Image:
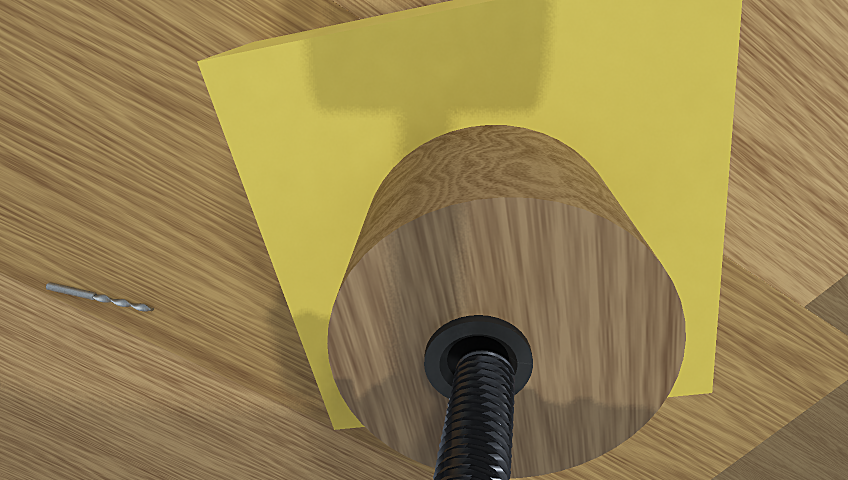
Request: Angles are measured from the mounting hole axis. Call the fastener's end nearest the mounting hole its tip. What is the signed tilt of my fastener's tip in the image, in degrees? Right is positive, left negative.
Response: 8°
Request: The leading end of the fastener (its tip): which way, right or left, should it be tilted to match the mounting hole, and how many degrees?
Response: Left, 8°
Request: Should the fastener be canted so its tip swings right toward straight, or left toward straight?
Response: Left
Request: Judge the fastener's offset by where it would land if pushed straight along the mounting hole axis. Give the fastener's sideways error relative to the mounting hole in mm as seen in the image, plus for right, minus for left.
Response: +1.7 mm
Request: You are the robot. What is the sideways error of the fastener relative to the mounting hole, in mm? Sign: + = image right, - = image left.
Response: +1.7 mm
